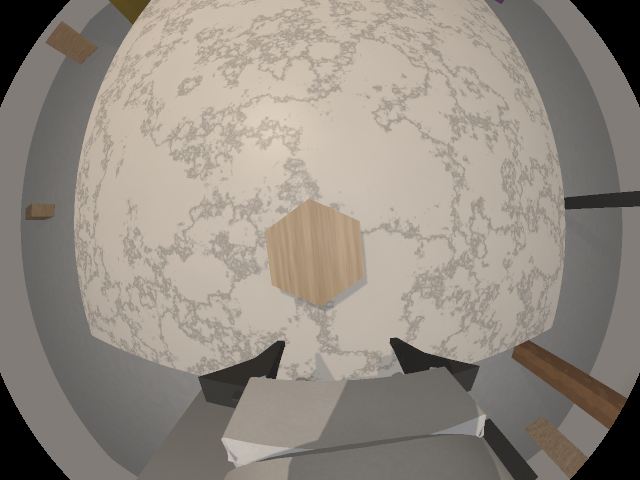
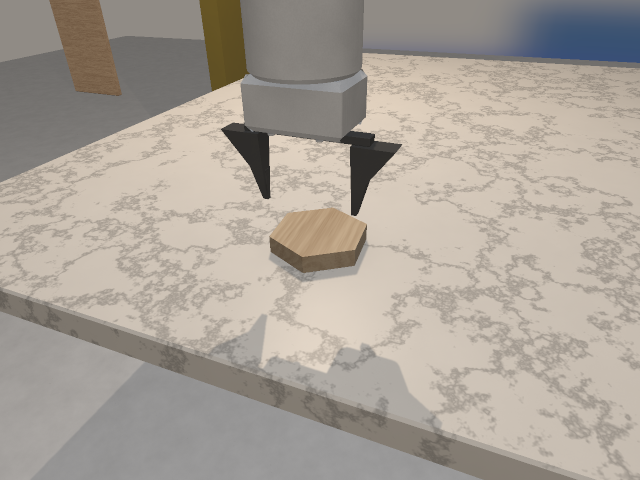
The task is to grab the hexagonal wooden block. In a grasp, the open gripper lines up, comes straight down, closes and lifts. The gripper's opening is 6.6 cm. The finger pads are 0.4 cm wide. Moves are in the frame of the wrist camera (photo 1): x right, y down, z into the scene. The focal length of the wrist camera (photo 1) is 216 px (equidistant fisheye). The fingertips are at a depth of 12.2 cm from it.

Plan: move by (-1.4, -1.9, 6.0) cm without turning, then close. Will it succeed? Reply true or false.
false

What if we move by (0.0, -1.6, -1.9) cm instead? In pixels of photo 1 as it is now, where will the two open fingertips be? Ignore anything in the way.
(277, 333) and (402, 329)

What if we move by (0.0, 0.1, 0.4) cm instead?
(286, 341) and (387, 338)

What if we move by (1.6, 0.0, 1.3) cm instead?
(311, 335) and (405, 330)

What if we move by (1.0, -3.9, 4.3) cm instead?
(304, 272) and (387, 271)
